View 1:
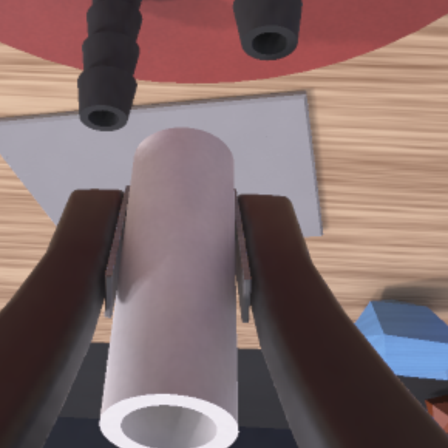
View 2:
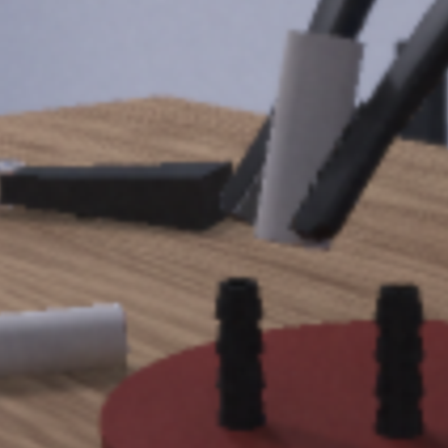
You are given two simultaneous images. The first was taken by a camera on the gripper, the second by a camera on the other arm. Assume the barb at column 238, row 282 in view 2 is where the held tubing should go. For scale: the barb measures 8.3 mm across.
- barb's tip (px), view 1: (103,118)
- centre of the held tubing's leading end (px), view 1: (183,162)
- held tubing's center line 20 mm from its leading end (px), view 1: (175,303)
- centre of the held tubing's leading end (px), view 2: (292,244)
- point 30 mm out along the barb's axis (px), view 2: (233,98)
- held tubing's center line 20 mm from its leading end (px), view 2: (312,118)
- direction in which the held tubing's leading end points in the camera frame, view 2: [-0.16, 0.99, 0.05]
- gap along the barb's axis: 8 mm
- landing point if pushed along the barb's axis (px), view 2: (293,292)
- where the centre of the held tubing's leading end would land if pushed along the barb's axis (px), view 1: (185,109)
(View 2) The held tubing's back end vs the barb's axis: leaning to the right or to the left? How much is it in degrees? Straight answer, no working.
10° right
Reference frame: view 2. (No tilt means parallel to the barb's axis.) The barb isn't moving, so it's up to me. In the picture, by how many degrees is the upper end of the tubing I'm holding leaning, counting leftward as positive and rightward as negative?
-10°
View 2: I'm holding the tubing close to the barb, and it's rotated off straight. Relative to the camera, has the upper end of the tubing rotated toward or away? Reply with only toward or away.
away
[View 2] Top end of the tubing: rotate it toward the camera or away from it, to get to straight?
Toward
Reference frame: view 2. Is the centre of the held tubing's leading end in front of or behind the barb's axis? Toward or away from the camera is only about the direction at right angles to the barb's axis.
in front
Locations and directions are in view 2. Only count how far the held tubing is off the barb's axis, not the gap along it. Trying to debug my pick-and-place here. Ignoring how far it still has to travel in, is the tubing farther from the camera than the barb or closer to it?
Closer
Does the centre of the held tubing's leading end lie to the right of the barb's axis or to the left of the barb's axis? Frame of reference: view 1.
right
